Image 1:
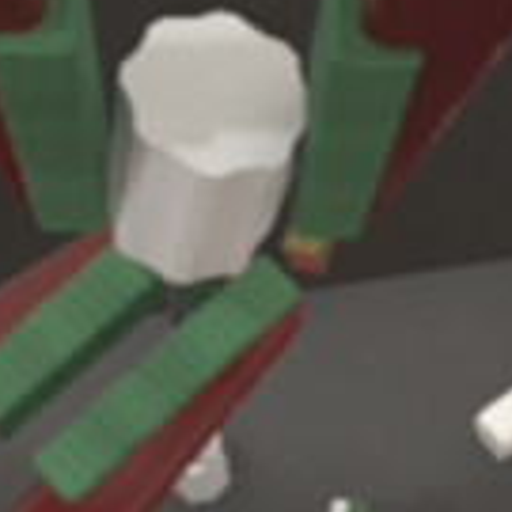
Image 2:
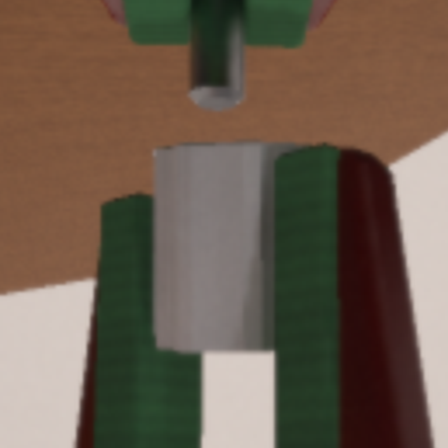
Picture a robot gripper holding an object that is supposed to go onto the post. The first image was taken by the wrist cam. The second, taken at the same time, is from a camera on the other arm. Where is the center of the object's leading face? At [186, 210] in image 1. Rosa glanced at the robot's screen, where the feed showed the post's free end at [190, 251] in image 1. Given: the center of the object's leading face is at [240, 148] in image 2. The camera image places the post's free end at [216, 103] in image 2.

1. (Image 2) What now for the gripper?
Tilt the object's back end 12 degrees toward the viewer, pivoting on its leading end. Move the object 2.4 mm to the left and 1.9 mm toward the viewer. Then guide it straight on.
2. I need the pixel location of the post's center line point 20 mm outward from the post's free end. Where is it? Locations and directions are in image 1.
[190, 176]
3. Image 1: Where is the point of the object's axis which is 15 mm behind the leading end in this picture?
[209, 127]
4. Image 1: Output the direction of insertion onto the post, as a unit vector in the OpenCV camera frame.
[-0.07, 0.19, 0.98]
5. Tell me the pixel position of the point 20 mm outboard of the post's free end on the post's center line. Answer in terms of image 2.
[215, 295]
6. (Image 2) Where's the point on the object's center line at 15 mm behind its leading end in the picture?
[241, 292]
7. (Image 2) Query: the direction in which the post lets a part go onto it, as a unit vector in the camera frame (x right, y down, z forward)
[-0.01, -0.98, 0.20]
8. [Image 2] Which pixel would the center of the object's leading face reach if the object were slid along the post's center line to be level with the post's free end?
[240, 110]
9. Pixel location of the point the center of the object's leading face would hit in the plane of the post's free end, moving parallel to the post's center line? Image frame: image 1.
[187, 225]
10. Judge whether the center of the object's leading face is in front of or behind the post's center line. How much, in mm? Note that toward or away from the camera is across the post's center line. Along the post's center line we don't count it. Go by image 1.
3.1 mm behind
